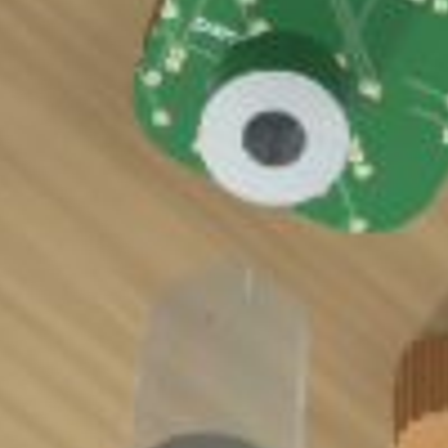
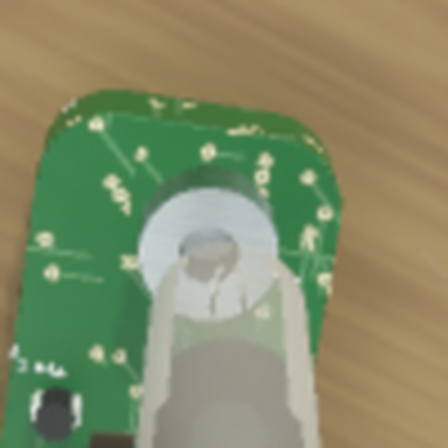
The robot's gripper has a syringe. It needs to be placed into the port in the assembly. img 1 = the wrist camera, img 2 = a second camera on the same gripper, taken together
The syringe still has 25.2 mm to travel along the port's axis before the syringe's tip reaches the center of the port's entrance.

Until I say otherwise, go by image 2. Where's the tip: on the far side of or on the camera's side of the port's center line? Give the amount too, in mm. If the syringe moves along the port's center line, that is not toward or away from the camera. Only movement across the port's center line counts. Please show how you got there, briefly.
Image 2: tip at (228, 278), port at (208, 255)
Image 1: tip at (232, 271), port at (274, 139)
Let g be the gap along the axis, d the offset away from image 2's camera, and s the offset to the right in image 2
s ≈ 2.3 mm
In image 2 it looks 3.1 mm out along the axis: 0.31 g + 0.95 d - 0.01 s = 3.1
In image 1 it looks 16.2 mm out along the axis: 0.48 g - 0.88 d - 0.06 s = 16.2
Solving: g = 25.1 mm, d = -4.9 mm
Answer: Camera's side, 4.9 mm

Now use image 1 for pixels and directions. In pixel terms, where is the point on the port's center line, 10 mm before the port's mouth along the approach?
(268, 177)

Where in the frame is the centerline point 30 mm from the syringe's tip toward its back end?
(217, 420)

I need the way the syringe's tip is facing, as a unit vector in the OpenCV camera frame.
[0.05, -0.61, 0.79]

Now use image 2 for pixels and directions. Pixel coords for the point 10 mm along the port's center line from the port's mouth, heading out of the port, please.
(210, 278)

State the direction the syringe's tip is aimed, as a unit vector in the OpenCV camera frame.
[-0.03, -0.32, 0.95]

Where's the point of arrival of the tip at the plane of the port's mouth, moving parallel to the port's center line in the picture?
(222, 220)

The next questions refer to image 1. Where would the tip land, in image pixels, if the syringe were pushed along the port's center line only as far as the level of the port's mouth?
(249, 168)
